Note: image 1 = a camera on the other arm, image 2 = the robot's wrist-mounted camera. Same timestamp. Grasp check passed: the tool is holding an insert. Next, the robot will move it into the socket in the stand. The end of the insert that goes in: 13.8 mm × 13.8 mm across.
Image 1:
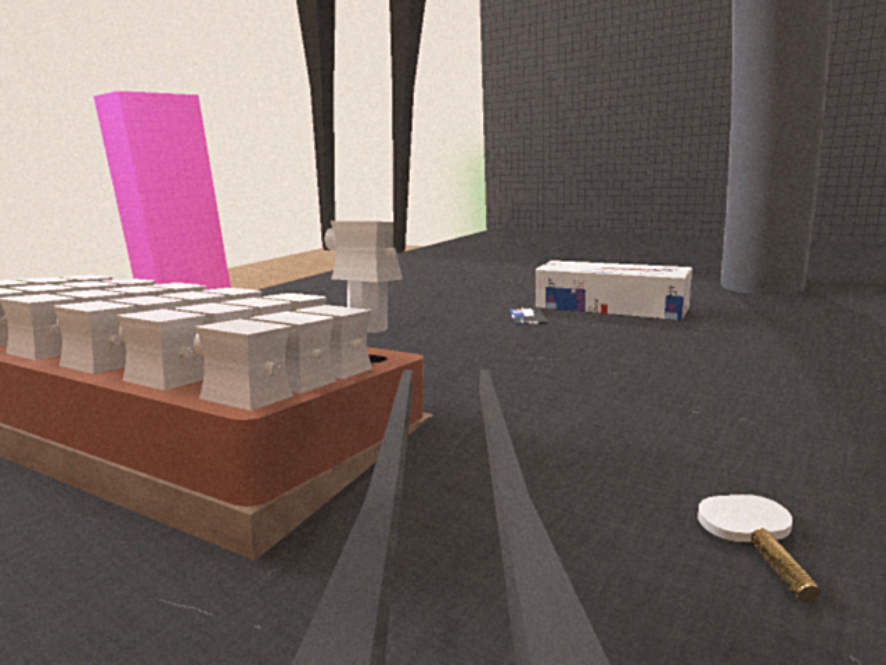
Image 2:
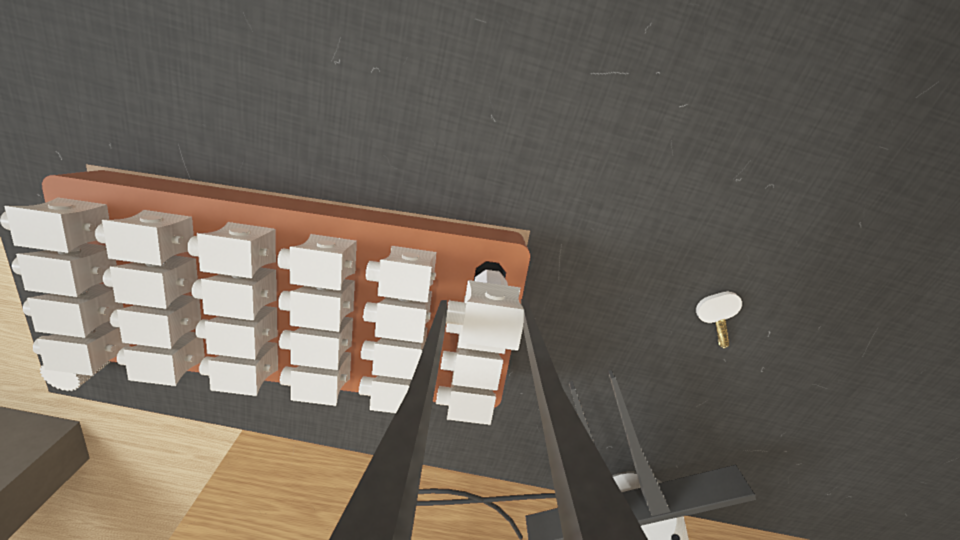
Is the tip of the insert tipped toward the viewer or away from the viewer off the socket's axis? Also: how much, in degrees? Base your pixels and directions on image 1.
0°
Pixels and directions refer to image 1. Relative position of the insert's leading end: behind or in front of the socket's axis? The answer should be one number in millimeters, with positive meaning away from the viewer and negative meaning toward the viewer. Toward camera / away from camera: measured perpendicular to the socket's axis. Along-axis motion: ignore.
0
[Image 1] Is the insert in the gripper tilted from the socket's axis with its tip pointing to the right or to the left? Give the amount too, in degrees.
0°
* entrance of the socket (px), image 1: (368, 359)
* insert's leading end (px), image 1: (367, 329)
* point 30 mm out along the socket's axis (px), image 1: (367, 278)
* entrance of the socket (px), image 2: (490, 276)
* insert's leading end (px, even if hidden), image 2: (490, 285)
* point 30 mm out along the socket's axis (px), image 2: (491, 302)
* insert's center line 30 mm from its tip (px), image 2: (492, 314)
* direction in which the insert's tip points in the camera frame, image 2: [0.00, -0.33, 0.94]
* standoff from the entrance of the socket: 11 mm
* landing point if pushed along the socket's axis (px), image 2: (489, 276)
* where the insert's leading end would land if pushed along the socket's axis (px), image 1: (367, 358)
